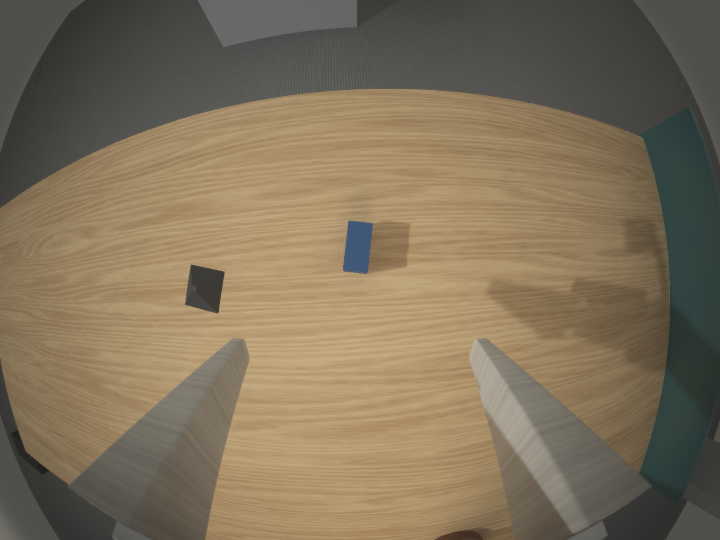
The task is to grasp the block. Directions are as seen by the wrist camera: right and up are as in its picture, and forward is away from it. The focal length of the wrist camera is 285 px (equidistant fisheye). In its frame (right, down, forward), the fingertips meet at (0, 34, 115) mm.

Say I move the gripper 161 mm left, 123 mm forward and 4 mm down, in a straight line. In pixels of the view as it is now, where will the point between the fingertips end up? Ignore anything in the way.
(190, 309)

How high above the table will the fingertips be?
24 mm

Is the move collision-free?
Yes

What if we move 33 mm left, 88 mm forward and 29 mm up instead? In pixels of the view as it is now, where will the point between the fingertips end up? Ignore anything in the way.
(313, 276)

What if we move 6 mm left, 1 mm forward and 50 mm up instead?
(343, 231)
